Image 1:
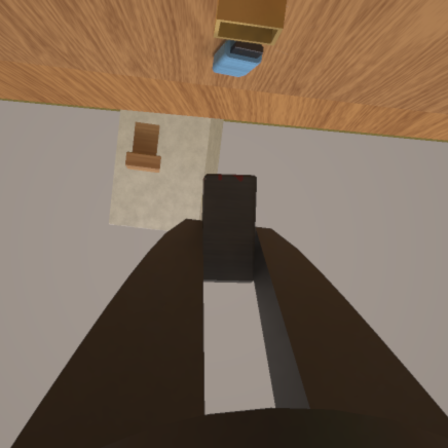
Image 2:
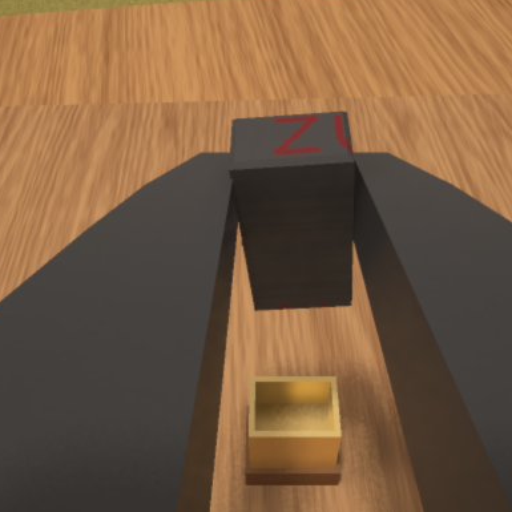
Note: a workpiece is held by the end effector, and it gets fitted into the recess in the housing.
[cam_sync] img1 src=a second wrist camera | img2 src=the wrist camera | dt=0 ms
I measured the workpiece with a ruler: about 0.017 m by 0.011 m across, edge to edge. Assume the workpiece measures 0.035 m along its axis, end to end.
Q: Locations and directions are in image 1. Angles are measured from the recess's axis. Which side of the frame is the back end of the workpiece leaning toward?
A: Right
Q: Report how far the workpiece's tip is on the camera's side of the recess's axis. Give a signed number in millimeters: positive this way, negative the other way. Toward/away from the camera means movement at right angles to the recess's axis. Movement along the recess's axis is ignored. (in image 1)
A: 0
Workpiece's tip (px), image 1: (229, 175)
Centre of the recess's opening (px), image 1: (246, 33)
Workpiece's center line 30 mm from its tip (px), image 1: (226, 264)
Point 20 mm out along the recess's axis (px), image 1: (239, 94)
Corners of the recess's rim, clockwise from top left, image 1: (220, 21), (278, 29), (270, 43), (217, 36)
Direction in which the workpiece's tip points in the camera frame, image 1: [0.03, -1.00, -0.05]
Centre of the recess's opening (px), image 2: (293, 405)
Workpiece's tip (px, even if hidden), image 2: (302, 285)
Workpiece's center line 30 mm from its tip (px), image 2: (292, 164)
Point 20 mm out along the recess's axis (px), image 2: (296, 361)
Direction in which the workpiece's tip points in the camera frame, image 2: [0.09, 0.70, 0.71]
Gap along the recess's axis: 47 mm
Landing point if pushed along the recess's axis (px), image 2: (294, 407)
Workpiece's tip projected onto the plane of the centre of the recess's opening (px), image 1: (246, 32)
